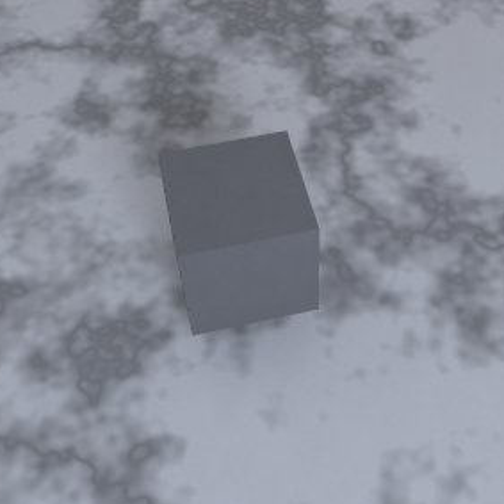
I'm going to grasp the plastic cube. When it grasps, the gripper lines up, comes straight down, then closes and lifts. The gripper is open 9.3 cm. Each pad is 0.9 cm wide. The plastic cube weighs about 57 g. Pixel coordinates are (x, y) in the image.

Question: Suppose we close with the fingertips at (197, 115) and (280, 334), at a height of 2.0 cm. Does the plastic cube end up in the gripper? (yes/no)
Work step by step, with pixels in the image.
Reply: Way in: clear.
The fingers overlap it by 2.0 cm from their tips.
Width at the pads: 3.9 cm
Once gripped, the pads press on it head-on.
Weight: about 57 g
Center of mass: (239, 233), 0.1 cm horizontally from the middle of where it's gripped
The pads can hold that.
Answer: yes
